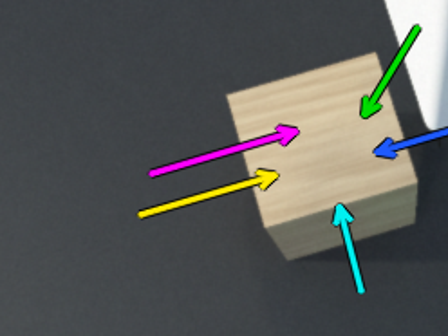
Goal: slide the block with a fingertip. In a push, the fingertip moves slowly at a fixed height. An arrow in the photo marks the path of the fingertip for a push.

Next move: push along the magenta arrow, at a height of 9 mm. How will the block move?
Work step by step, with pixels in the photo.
The push goes from (151, 173) to (295, 131).
In the photo, it goes mostly right.
The center of mass is at (328, 164). Projected to the push's height, it's at (331, 176).
The push's line passes above the center of mass.
Pushing right, above the center of mass, turns it clockwise.
Answer: It slides, and turns clockwise by about 20° (seen from above).
